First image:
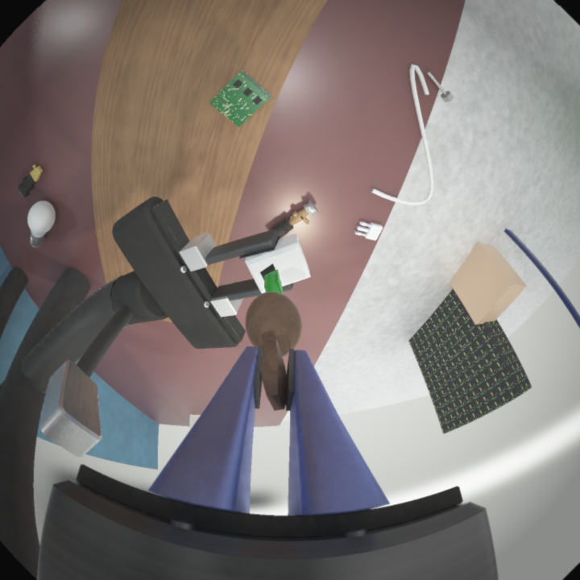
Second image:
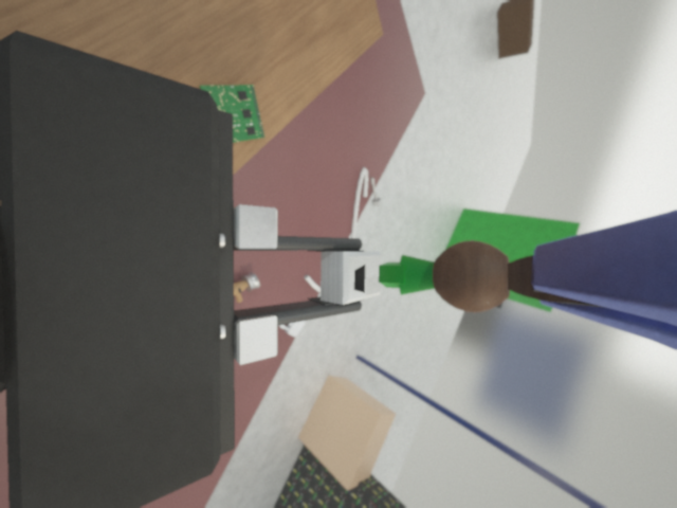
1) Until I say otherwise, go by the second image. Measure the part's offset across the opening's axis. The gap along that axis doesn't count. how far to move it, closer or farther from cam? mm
closer, 2.9 mm
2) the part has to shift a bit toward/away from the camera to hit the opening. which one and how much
toward, 2.9 mm
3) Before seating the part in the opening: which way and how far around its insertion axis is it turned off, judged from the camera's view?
clockwise 9°
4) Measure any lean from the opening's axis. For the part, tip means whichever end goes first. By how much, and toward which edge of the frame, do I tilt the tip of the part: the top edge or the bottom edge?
3° toward the top edge
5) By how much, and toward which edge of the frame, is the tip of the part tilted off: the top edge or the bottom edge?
3° toward the bottom edge
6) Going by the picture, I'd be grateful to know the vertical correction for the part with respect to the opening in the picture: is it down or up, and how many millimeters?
Down, 3.5 mm
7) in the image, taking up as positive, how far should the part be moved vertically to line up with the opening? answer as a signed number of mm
-3.5 mm
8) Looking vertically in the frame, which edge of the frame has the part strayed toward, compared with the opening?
The top edge
